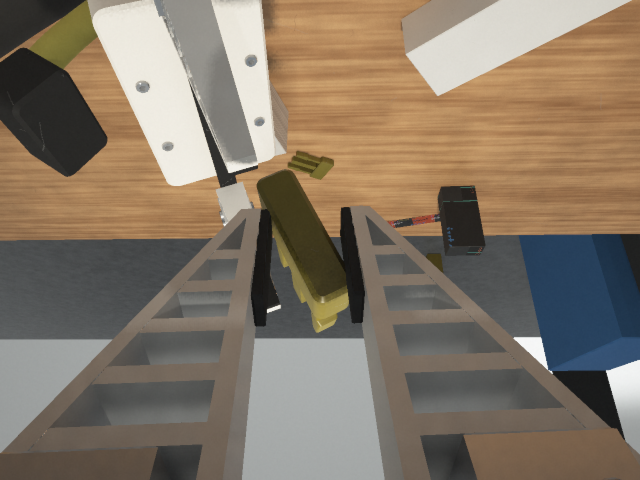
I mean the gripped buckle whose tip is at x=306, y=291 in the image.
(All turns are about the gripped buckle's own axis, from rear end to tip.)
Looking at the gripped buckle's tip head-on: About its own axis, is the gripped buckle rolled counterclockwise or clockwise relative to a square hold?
Clockwise

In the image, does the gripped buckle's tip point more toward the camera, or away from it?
Away
